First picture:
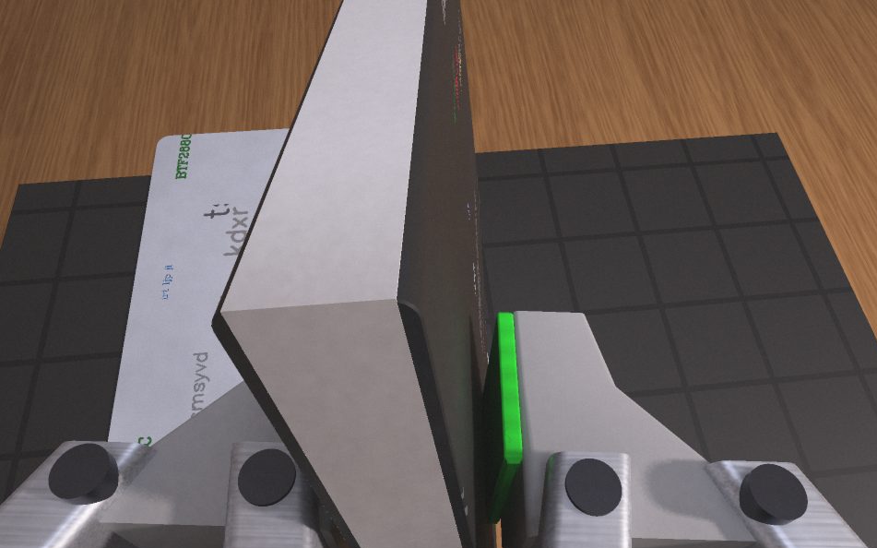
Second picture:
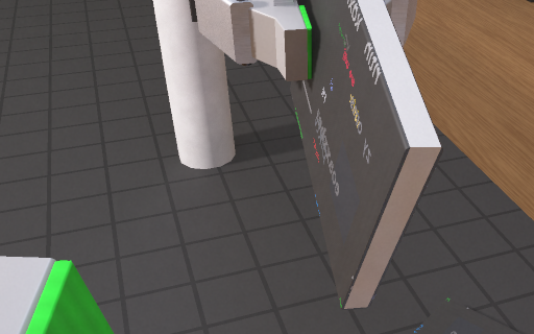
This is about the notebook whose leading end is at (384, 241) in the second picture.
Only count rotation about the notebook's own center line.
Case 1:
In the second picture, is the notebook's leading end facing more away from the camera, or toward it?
toward
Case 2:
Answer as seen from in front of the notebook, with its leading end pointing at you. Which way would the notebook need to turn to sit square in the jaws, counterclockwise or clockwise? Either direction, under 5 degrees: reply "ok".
counterclockwise
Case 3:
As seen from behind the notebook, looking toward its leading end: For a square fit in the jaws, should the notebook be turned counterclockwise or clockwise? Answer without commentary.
clockwise
